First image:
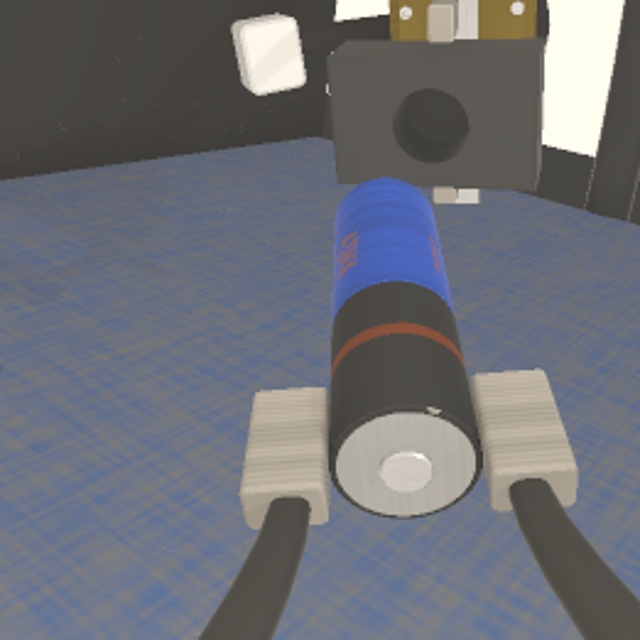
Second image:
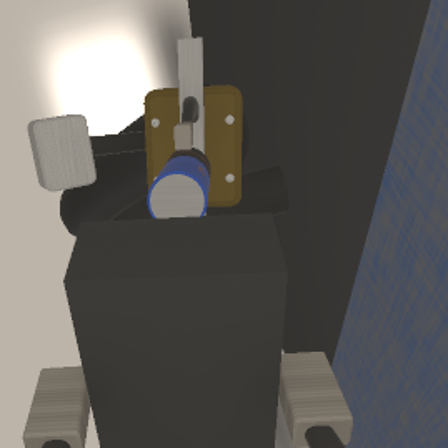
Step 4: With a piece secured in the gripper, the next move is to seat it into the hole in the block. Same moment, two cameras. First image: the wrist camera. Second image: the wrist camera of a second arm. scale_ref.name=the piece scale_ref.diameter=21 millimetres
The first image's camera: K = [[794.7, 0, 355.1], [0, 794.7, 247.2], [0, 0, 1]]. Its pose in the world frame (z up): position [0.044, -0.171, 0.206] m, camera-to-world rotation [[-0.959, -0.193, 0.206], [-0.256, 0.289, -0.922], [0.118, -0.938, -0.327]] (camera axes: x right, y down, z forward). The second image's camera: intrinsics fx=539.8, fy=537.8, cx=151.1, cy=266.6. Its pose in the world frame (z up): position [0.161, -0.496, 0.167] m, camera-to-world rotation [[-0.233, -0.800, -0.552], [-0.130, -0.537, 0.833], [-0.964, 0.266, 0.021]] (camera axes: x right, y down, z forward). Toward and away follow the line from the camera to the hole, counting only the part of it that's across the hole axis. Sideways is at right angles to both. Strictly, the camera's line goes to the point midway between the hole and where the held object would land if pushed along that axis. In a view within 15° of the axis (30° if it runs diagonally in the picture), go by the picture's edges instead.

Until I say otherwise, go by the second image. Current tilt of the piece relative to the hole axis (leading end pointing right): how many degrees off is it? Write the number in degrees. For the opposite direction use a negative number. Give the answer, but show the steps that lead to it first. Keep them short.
Leading end at (177, 201)
50 mm back along its center line: (185, 177)
If it were straight, that would be at (178, 145)
The difference has a component of 8.1 px right
At about 2.34 px/mm, that's 8.1 / 2.34 = 3.5 mm
Its back end leans asin(3.5 / 50) = 4° that way, so its leading end points left
Final answer: -4
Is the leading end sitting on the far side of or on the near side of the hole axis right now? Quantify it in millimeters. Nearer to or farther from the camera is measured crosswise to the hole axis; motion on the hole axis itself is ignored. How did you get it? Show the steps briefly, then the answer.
The second image: leading end at (177, 201), hole at (183, 324)
The first image: leading end at (384, 222), hole at (430, 126)
Let g be the gap along the axis, d the offset away from the second image's camera, and s the offset to the right in the second image
s ≈ -2.0 mm
In the second image it looks 42.5 mm out along the axis: 0.66 g - 0.75 d - 0.01 s = 42.5
In the first image it looks 2.0 mm across the axis (right is positive): 0.82 d + 0.57 s = 2.0
Solving: g = 68.7 mm, d = 3.8 mm
Final answer: 3.8 mm to the far side
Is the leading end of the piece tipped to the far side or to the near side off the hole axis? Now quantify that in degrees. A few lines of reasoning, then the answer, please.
Leading end at (177, 201)
50 mm back along its center line: (185, 177)
If it were straight, that would be at (178, 145)
The difference has a component of 29.9 px to the far side
At about 2.17 px/mm, that's 29.9 / 2.17 = 13.8 mm
Its back end leans asin(13.8 / 50) = 16° that way, so its leading end points to the near side
Final answer: 16 degrees to the near side
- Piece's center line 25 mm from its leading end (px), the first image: (390, 286)
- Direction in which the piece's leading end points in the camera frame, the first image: [-0.01, -0.50, 0.87]
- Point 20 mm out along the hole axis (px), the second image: (183, 275)
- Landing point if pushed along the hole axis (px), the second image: (174, 335)
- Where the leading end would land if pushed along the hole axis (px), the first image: (442, 119)
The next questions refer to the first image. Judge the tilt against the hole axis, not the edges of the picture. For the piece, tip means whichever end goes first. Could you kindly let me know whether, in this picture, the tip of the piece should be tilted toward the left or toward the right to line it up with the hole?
The tip should be tilted toward the right.
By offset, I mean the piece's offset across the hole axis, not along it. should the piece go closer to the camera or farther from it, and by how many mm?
farther from the camera, 3.8 mm
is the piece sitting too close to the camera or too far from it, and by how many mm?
too close to the camera, 3.8 mm
